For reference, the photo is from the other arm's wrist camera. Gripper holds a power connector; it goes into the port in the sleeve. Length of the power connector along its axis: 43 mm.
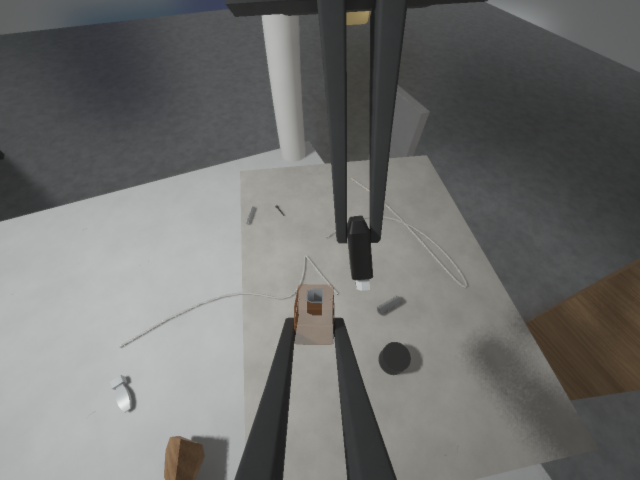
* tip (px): [362, 285]
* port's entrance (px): [314, 295]
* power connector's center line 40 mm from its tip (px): [357, 223]
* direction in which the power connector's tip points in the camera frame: [0.12, 0.95, 0.30]
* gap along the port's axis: 0.7 mm
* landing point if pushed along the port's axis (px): [362, 286]
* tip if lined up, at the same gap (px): [314, 294]

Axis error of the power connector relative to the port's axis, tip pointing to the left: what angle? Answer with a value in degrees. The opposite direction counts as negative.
-7

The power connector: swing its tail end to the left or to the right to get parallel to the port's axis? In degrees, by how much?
right, 7 degrees

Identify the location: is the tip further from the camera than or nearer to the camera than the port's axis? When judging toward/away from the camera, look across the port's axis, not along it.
further

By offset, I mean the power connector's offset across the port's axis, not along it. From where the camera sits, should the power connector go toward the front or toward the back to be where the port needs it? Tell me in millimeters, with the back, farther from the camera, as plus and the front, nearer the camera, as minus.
-14.7 mm
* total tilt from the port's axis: 7 degrees
